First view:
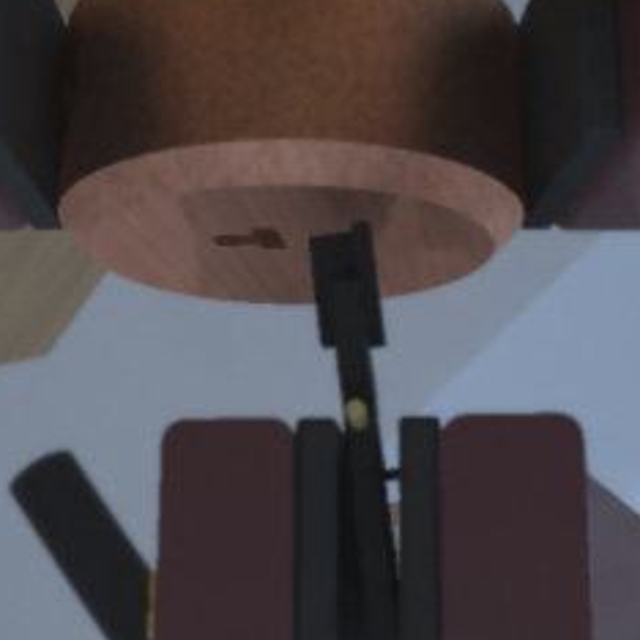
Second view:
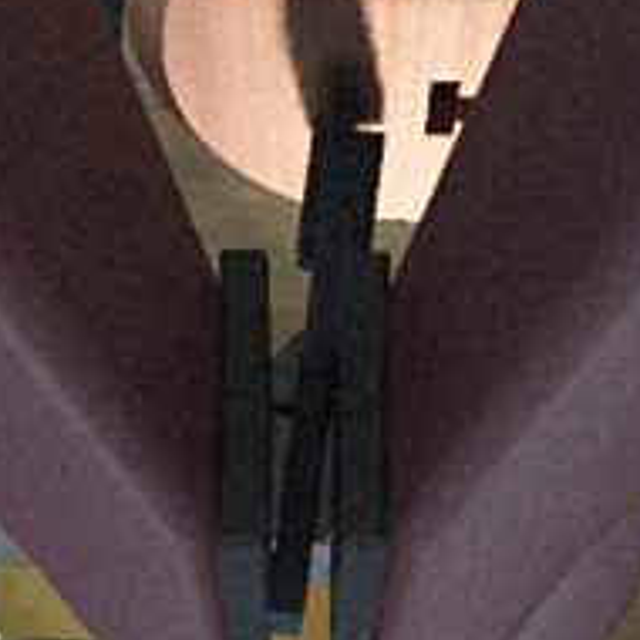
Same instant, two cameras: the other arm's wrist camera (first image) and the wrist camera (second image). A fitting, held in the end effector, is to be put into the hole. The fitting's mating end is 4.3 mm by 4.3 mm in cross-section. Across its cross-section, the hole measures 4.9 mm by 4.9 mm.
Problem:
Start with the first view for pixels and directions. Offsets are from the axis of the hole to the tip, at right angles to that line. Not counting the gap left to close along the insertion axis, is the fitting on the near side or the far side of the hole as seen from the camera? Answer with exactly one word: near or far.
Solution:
near
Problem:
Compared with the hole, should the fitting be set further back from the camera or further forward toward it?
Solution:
Further back
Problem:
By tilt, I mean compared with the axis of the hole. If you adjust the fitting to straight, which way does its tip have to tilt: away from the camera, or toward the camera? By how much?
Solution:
Toward the camera, 8 degrees
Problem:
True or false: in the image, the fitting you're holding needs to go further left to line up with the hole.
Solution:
True
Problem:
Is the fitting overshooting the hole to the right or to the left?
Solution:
right
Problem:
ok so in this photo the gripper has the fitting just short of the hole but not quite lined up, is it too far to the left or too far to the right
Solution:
too far to the right
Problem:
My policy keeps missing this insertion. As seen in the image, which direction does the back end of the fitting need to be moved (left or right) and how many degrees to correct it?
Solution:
Left, 6 degrees
